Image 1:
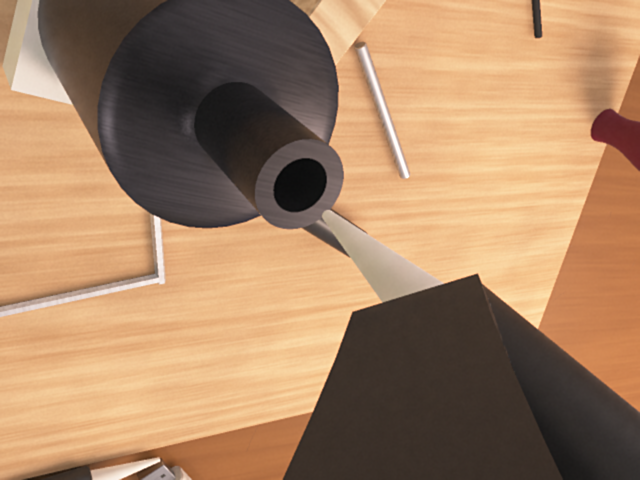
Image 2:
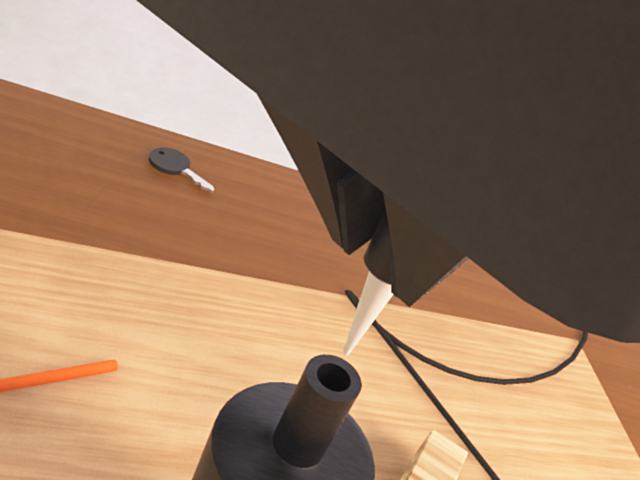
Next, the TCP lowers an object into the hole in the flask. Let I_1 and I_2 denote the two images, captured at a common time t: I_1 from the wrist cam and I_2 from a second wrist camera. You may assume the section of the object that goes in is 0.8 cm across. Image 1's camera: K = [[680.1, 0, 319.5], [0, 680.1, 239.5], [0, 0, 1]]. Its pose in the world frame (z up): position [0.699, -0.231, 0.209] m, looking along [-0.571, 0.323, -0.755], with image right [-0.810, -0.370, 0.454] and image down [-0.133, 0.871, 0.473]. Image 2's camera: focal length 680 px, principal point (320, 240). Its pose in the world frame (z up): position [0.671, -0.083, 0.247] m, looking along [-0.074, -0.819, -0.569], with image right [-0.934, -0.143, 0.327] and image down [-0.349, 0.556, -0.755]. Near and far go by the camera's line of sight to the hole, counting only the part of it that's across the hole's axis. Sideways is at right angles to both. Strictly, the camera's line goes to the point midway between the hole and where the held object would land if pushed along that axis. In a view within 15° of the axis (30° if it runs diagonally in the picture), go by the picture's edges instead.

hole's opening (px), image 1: (300, 185)
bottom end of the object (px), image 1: (327, 214)
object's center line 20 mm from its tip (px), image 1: (404, 288)
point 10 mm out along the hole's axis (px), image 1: (331, 214)
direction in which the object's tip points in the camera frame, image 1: [-0.45, -0.47, 0.76]
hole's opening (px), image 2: (333, 377)
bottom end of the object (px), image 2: (345, 352)
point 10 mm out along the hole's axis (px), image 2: (347, 350)
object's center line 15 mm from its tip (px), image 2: (368, 309)
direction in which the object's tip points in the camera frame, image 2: [-0.32, 0.76, 0.57]
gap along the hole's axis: 9.4 mm
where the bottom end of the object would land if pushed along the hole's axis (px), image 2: (332, 377)
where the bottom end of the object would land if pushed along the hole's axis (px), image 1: (298, 187)
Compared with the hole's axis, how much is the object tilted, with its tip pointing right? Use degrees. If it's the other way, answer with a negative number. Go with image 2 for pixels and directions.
0
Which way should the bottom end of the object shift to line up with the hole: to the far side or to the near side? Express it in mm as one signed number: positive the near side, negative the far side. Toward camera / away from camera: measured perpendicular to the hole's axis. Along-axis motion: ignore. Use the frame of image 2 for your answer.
-0.4
